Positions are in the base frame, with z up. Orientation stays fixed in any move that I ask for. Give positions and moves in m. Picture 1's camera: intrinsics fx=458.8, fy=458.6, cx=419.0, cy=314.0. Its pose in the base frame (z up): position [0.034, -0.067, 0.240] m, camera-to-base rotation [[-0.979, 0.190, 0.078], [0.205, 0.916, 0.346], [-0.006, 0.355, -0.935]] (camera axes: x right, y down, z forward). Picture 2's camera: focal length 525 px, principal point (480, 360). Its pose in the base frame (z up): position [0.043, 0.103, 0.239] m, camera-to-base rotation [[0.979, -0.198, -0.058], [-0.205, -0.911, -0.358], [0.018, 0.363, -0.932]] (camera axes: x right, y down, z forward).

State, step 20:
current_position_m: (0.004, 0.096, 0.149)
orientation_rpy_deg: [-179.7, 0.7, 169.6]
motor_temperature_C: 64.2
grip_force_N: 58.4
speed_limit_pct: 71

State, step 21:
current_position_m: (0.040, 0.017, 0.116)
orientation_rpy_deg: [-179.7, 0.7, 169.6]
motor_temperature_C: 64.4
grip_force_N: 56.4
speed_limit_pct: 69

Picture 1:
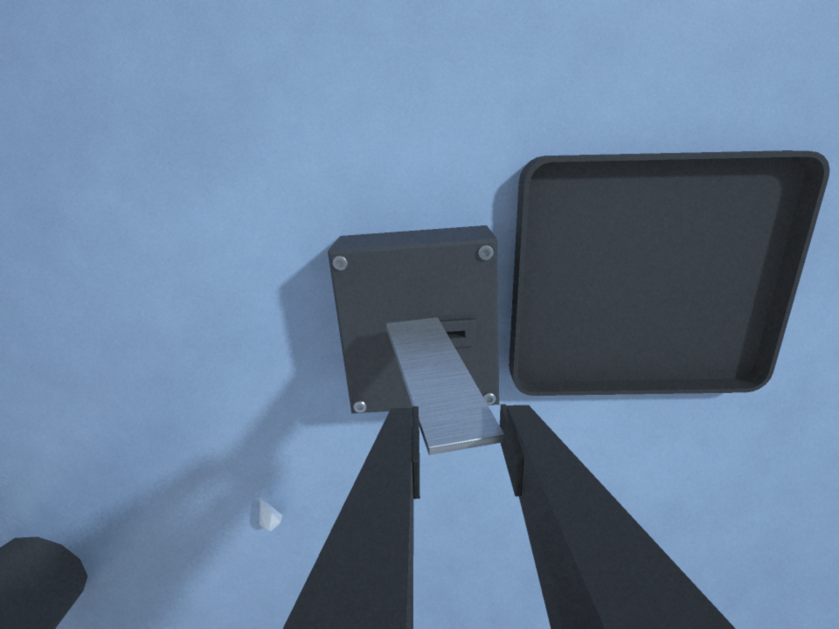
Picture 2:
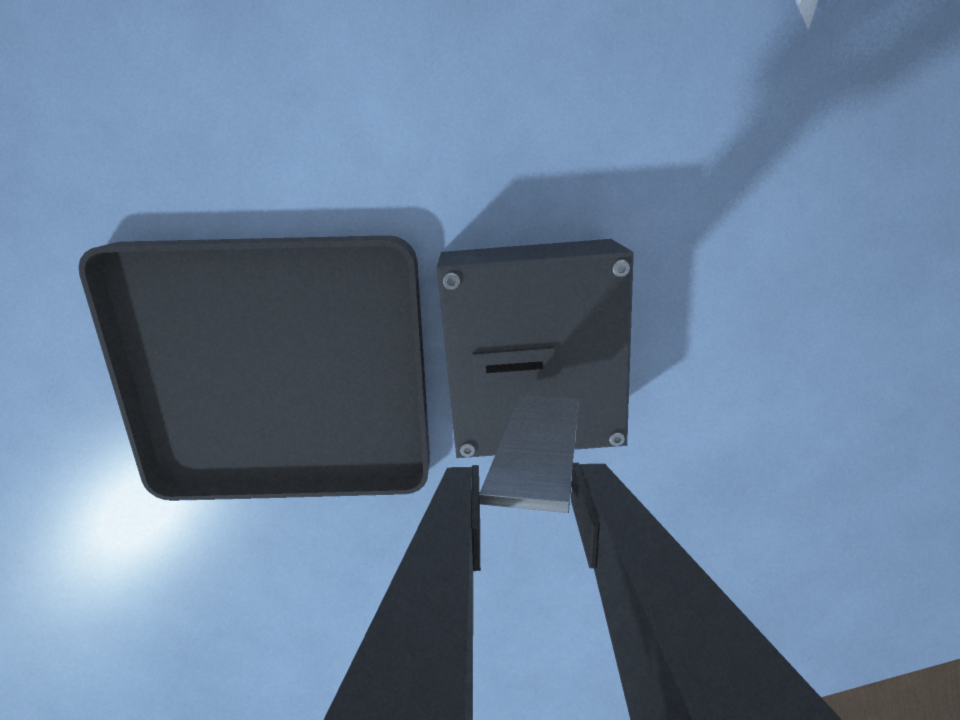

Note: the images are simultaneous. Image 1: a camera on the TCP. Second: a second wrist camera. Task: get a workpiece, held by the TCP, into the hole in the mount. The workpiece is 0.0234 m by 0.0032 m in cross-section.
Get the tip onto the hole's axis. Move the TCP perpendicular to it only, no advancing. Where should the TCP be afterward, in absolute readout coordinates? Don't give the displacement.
(0.029, 0.030, 0.116)
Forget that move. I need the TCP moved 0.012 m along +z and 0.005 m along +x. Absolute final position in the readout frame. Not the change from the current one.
(0.045, 0.017, 0.128)
